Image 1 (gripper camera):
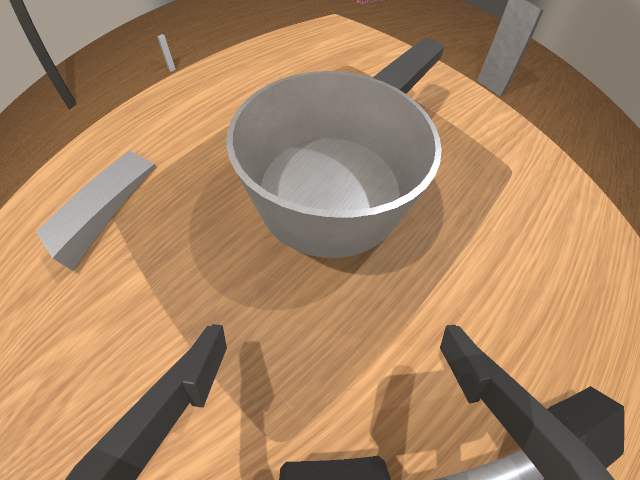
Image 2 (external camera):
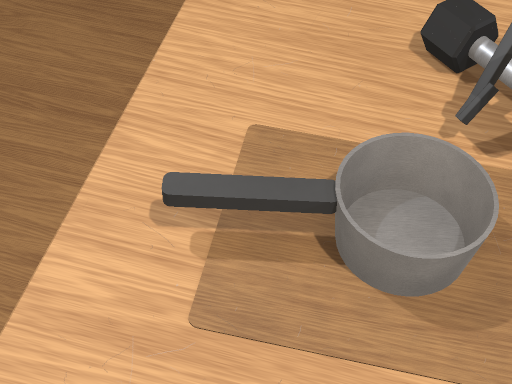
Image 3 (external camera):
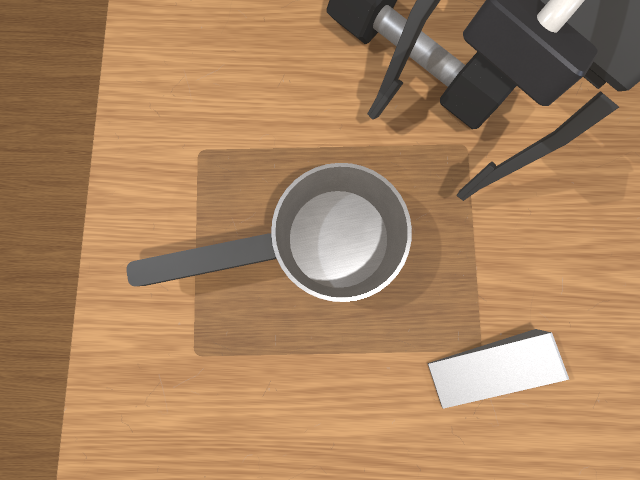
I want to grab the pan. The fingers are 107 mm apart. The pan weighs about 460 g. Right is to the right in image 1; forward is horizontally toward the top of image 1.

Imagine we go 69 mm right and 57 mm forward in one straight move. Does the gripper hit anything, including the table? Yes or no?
Yes
